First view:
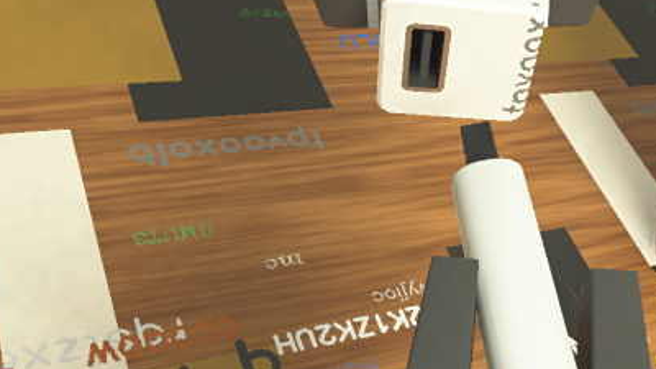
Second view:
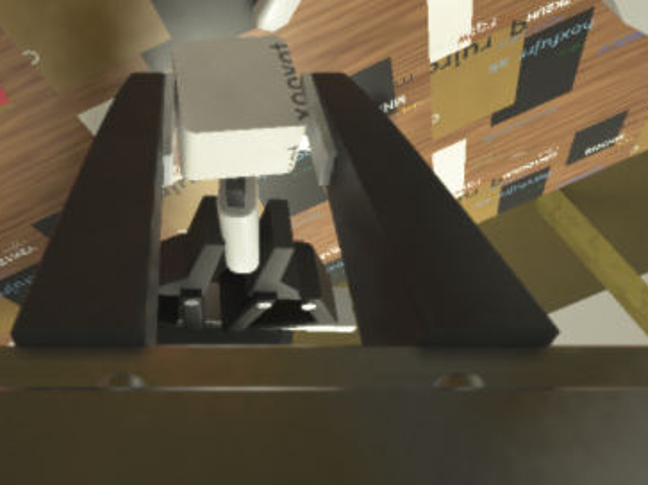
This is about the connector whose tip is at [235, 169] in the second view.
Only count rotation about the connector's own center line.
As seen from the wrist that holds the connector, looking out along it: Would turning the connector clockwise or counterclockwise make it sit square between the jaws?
Clockwise

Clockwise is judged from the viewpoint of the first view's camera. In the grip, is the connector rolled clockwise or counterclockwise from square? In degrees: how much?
7° counterclockwise

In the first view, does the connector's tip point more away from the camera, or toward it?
Away

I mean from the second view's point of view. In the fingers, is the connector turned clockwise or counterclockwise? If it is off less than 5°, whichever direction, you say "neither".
Clockwise
